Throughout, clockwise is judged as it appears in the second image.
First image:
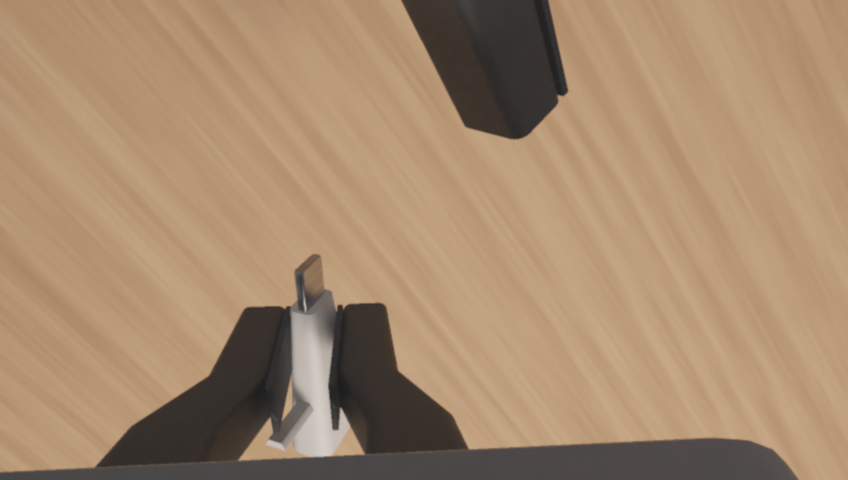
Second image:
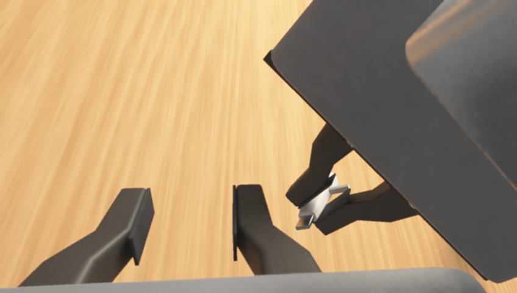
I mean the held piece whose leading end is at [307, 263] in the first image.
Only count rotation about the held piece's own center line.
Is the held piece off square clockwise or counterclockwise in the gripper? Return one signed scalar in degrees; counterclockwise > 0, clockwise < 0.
-24
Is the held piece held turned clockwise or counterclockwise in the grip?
Clockwise
